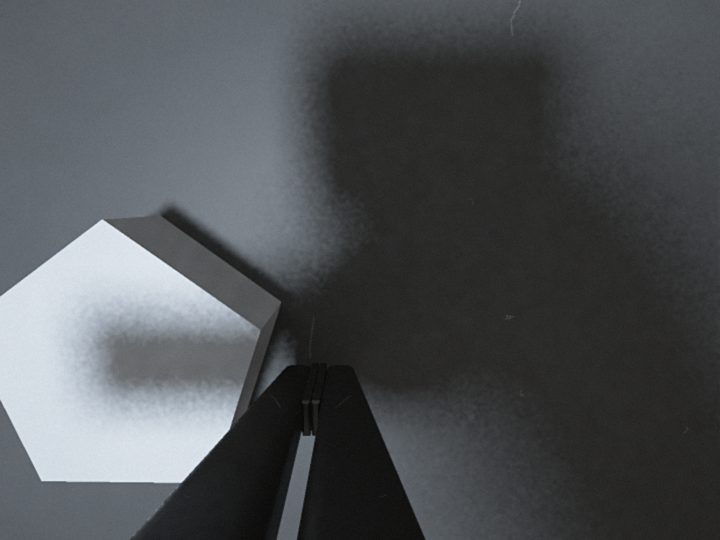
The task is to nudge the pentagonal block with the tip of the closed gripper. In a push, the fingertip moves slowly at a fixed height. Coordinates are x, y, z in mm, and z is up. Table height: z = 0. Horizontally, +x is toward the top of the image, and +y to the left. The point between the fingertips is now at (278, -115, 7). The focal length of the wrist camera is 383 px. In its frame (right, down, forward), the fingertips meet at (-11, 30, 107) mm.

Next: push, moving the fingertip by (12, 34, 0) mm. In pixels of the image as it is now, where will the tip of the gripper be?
(194, 335)

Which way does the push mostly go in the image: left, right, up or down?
left

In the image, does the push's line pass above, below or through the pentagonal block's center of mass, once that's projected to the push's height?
Above it

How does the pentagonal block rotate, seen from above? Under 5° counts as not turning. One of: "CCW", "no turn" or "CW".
CCW

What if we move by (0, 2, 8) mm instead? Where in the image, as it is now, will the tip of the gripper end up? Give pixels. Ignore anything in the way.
(307, 390)

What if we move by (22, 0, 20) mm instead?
(309, 325)
